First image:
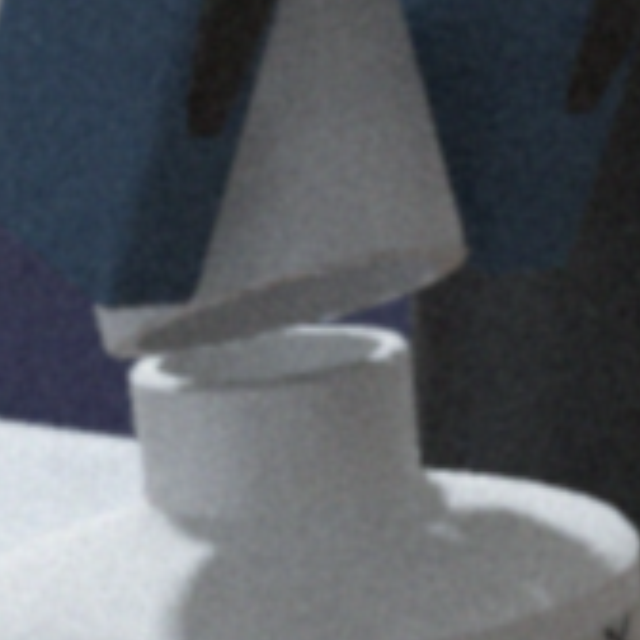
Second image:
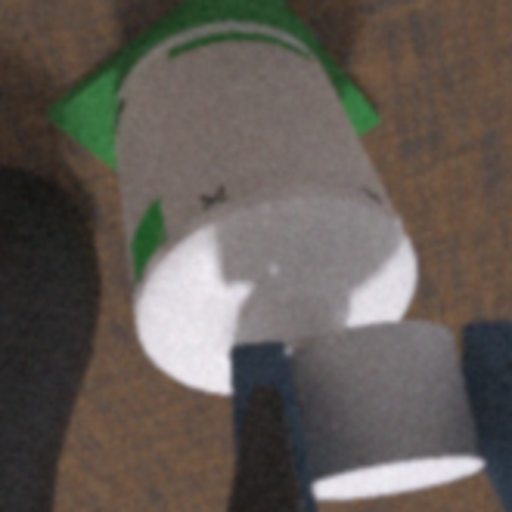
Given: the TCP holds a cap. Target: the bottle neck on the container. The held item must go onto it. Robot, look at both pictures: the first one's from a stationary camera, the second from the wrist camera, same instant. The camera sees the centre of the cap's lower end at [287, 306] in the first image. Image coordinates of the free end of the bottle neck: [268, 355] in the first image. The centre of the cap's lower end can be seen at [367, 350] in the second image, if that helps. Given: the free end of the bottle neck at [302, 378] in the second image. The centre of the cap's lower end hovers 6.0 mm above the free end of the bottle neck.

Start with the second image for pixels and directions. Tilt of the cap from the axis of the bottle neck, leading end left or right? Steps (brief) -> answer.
Leading end at [367, 350]
10 mm back along its center line: [380, 418]
If it were straight, that would be at [389, 406]
The difference has a component of 11.2 px left
At about 7.18 px/mm, that's 11.2 / 7.18 = 1.6 mm
Its tail end leans asin(1.6 / 10) = 9° that way, so its leading end points right
Answer: Right

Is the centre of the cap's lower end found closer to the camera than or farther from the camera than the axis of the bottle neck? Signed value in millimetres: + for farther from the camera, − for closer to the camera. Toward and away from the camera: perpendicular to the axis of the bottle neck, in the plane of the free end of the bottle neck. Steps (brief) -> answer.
The second image: leading end at [367, 350], bottle neck at [302, 378]
The first image: leading end at [287, 306], bottle neck at [268, 355]
Let g be the gap along the axis, d the offset away from the second image's camera, and s the offset to the right in the second image
s ≈ 10.7 mm
In the second image it looks -1.1 mm out along the axis: 0.83 g + 0.56 d - 0.03 s = -1.1
In the first image it looks 1.6 mm across the axis (right is positive): -0.79 d - 0.61 s = 1.6
Solving: g = 6.0 mm, d = -10.3 mm
Answer: -10.3

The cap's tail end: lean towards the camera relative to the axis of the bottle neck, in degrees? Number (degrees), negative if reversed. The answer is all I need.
-19

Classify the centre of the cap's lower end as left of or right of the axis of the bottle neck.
Right
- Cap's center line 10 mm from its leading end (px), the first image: [249, 162]
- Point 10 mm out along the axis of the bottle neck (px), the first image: [253, 214]
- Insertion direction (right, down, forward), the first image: [0.10, 0.95, 0.29]
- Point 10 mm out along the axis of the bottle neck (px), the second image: [319, 431]
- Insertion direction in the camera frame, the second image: [-0.23, -0.63, 0.74]
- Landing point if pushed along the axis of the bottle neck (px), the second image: [355, 319]
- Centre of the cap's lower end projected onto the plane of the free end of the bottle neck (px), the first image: [296, 393]

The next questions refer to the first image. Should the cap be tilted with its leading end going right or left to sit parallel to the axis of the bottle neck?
Left

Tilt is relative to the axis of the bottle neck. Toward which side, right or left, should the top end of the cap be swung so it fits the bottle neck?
right
